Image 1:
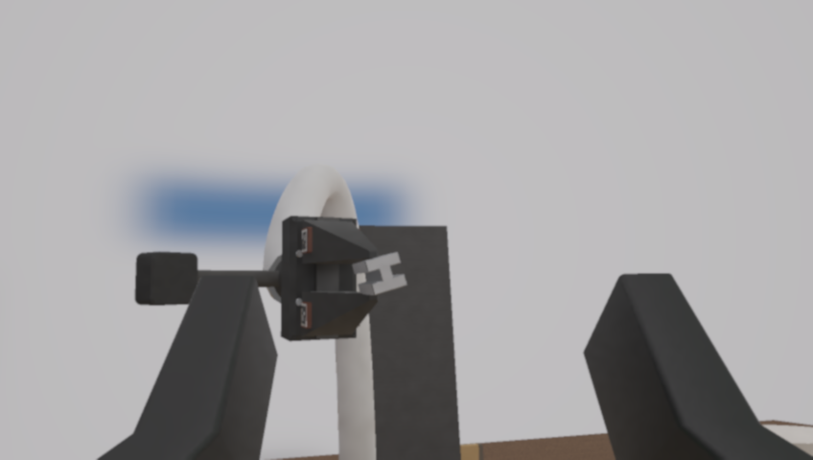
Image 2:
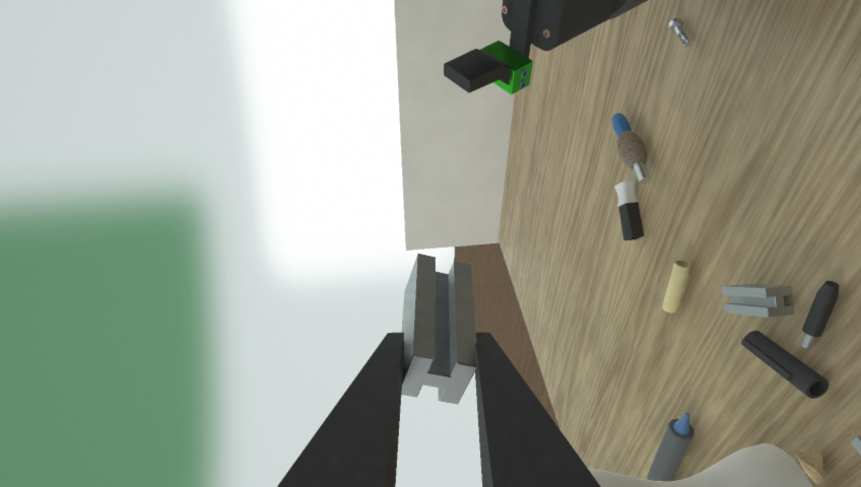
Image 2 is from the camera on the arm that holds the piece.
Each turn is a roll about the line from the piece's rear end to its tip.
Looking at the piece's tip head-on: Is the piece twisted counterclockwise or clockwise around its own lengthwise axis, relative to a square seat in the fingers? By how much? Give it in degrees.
Counterclockwise, 16.2 deg
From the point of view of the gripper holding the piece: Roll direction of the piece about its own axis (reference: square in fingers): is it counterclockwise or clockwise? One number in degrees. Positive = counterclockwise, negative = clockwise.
-16.2
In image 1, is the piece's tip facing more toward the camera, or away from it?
Toward
